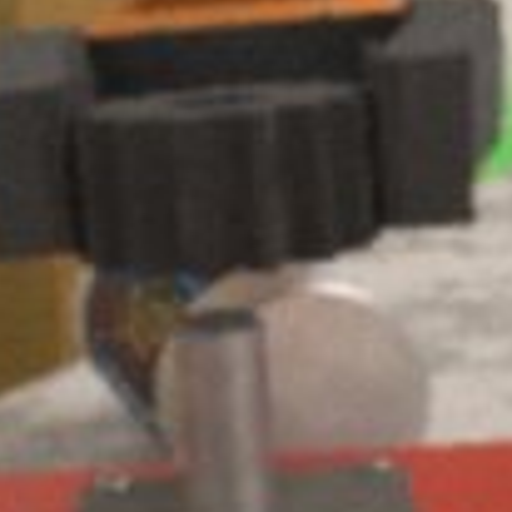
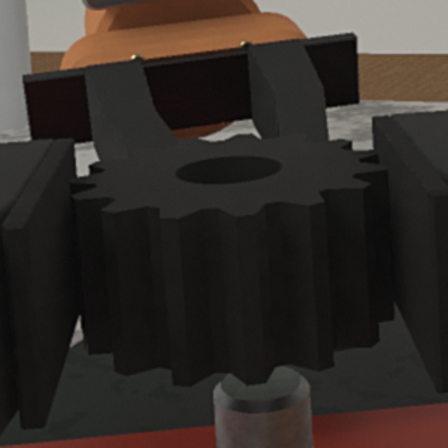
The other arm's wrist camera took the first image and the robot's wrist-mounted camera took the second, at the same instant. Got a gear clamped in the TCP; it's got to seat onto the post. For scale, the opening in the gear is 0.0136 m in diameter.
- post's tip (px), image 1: (217, 316)
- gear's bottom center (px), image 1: (229, 247)
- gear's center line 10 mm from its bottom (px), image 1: (223, 171)
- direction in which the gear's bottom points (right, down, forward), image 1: [0.09, 0.95, 0.30]
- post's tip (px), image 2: (261, 382)
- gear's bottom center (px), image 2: (238, 314)
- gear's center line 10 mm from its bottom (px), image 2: (233, 238)
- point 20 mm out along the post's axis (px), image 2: (251, 231)
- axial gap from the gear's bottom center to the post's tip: 9.1 mm
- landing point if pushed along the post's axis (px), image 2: (242, 383)
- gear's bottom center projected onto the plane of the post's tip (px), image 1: (234, 315)

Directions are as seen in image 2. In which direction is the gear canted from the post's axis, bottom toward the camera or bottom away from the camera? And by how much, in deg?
0.0 deg

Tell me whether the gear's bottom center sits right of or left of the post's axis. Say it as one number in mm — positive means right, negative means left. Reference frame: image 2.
-2.3

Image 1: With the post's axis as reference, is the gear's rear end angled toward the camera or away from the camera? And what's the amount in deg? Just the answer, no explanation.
0.0 deg
